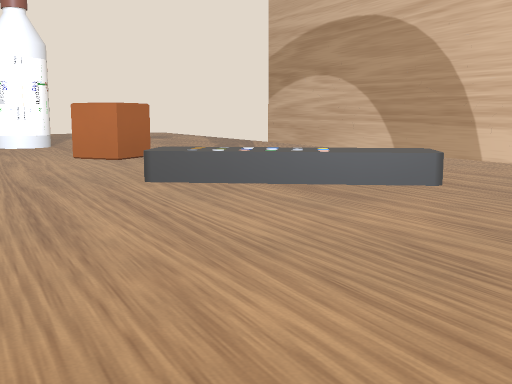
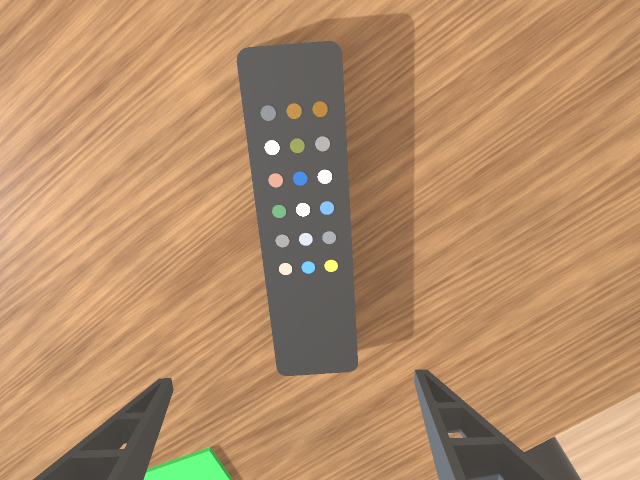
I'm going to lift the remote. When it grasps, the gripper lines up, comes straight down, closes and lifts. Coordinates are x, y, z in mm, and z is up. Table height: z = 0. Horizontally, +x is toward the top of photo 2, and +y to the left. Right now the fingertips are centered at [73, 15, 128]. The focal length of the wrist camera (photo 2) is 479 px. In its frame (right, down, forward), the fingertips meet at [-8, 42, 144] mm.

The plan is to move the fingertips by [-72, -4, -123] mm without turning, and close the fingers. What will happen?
It's held firmly, and lifts cleanly.

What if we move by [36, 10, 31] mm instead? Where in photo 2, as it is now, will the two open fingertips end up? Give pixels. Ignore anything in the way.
[66, 342] and [408, 331]

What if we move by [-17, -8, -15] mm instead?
[214, 396] and [426, 389]

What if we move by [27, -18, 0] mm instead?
[226, 304] and [487, 295]

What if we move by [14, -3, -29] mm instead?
[200, 296] and [410, 289]
